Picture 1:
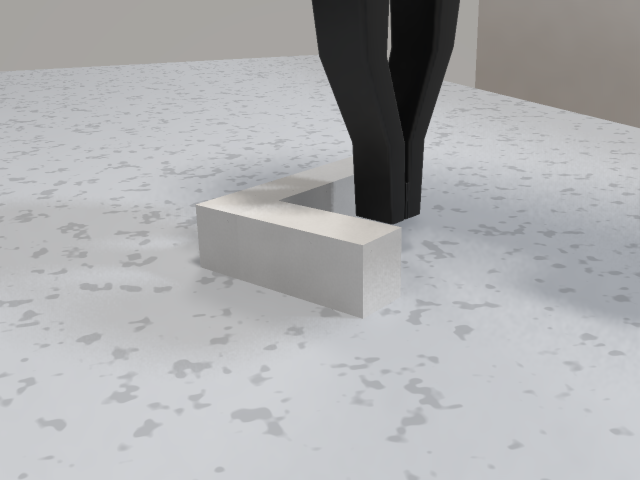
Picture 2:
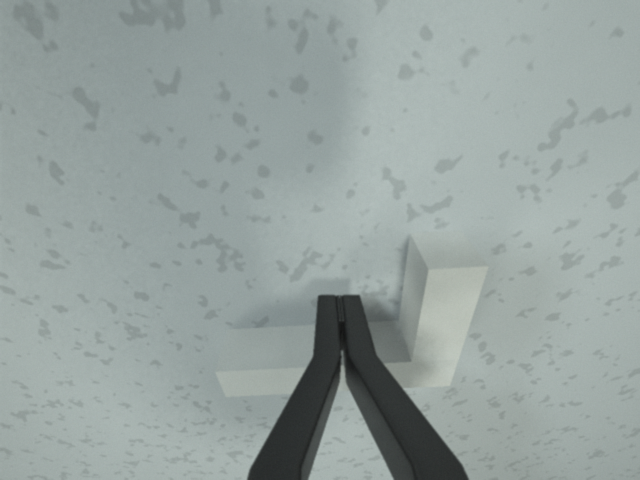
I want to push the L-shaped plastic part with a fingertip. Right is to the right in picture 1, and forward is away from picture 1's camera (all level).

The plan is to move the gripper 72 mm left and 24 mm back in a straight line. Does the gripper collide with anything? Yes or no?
Yes
